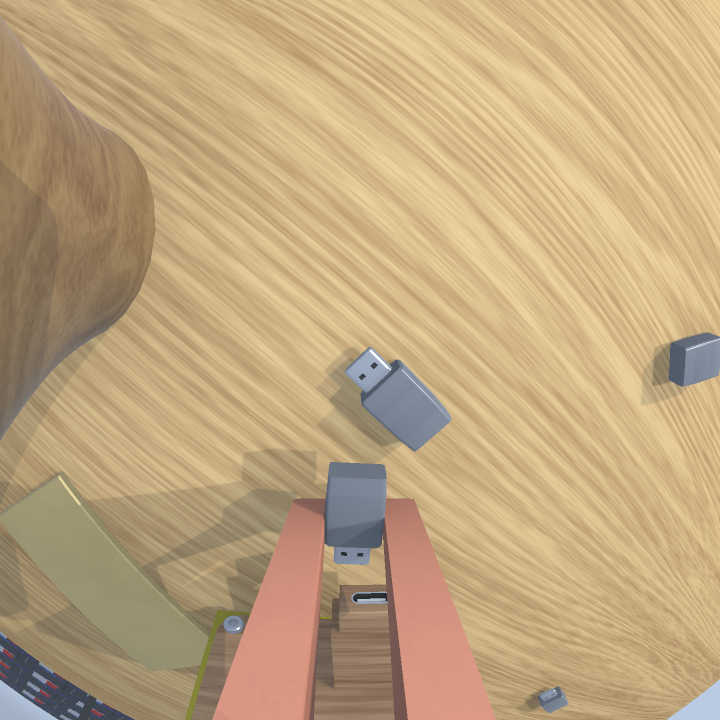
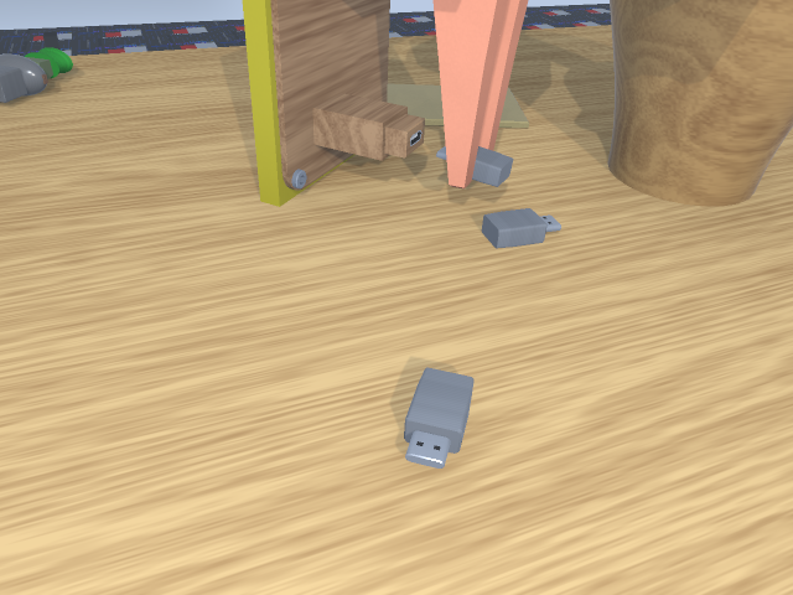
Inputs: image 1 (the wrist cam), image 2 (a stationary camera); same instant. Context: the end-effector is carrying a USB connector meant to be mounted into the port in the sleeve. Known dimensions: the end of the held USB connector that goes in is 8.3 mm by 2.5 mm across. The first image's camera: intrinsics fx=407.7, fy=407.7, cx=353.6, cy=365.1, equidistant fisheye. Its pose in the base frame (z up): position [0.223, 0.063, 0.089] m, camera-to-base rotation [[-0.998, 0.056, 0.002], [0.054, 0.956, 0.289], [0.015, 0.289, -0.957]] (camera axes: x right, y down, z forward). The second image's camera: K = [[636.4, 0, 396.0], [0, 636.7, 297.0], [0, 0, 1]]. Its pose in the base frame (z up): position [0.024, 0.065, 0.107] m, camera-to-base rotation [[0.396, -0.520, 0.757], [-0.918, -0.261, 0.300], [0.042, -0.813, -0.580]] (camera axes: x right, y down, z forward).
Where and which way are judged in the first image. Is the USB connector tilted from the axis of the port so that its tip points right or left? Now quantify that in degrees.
left, 2.9°

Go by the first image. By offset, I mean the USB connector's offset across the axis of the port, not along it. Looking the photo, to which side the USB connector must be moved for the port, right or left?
Right

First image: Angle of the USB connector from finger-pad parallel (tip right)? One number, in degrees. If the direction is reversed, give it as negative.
-3.0

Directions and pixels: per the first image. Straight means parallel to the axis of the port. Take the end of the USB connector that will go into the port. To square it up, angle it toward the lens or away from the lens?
Away from the lens

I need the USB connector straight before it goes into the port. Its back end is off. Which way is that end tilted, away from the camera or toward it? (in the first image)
Away from the camera.

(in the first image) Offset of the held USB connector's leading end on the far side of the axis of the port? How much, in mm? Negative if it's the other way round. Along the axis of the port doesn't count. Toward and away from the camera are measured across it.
4.4
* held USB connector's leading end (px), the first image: (351, 561)
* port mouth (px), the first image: (371, 597)
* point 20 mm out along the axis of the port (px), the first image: (373, 536)
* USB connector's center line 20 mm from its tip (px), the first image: (356, 489)
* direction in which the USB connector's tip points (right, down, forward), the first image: [-0.05, 0.98, 0.21]
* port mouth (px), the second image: (415, 138)
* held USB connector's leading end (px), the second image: (441, 151)
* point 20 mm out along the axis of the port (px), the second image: (469, 150)
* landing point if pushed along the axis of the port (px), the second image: (420, 146)
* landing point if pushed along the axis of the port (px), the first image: (351, 584)
